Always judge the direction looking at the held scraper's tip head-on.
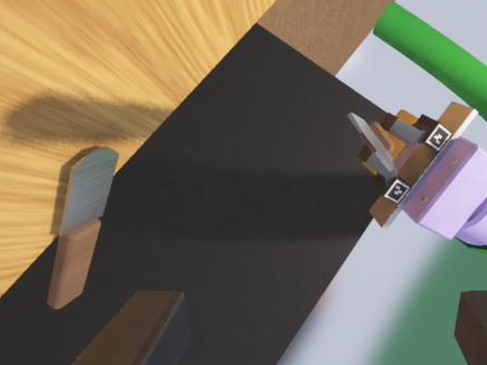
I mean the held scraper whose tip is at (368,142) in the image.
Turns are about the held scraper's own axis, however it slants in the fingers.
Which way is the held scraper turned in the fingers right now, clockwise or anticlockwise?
clockwise

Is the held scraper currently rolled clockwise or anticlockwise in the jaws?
clockwise
